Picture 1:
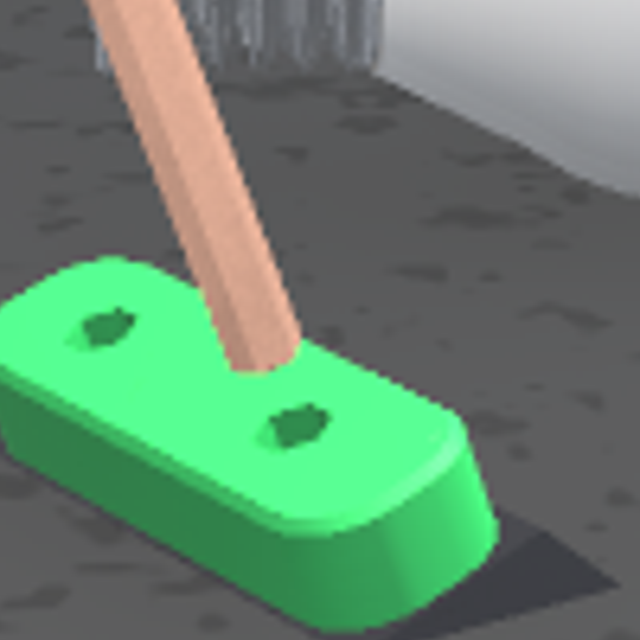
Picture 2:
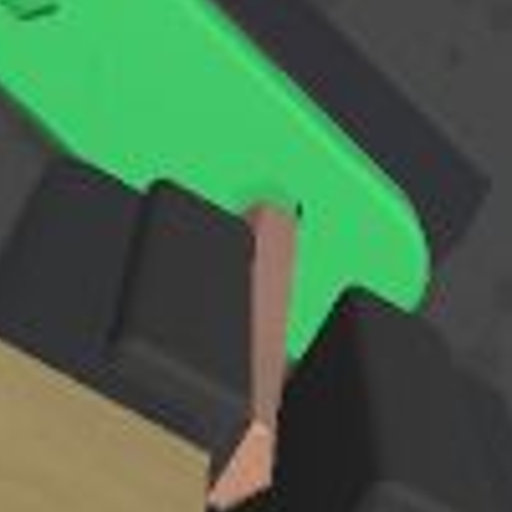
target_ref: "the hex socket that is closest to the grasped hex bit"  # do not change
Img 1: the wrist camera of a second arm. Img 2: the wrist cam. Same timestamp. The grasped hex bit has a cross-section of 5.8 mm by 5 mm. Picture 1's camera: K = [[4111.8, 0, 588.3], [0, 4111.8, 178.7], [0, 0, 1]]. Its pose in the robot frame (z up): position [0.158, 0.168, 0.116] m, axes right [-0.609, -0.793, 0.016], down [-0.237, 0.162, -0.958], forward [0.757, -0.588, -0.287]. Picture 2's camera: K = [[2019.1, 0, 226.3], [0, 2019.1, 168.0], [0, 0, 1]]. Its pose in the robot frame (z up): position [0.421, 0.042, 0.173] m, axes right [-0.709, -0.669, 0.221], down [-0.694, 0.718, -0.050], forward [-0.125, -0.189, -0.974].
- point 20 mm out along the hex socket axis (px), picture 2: (263, 278)
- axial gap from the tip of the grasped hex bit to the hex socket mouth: 6.2 mm
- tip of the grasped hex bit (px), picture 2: (265, 233)
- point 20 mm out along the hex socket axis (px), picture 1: (209, 199)

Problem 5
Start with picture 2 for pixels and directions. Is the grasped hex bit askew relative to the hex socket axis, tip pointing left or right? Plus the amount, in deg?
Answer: right, 2 degrees
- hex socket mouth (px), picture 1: (292, 428)

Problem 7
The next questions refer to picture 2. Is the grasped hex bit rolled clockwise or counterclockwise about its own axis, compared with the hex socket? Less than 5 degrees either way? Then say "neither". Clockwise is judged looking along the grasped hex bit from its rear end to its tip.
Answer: counterclockwise

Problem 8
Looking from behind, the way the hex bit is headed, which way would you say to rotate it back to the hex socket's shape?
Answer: Clockwise.
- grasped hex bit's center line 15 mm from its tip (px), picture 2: (257, 273)
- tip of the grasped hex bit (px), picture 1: (267, 358)
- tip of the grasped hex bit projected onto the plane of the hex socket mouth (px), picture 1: (293, 427)
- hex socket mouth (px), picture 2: (265, 216)

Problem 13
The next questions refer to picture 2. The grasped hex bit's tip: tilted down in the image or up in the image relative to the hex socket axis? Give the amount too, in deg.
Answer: down, 2 degrees

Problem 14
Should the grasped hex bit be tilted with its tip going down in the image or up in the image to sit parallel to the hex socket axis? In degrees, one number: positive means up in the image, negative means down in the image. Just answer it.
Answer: +2

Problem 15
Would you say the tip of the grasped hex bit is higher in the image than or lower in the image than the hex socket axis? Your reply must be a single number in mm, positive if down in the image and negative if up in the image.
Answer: 0.0
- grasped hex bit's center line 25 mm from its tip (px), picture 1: (154, 59)
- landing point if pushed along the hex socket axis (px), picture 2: (265, 216)
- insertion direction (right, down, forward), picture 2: [0.03, -0.20, 0.98]
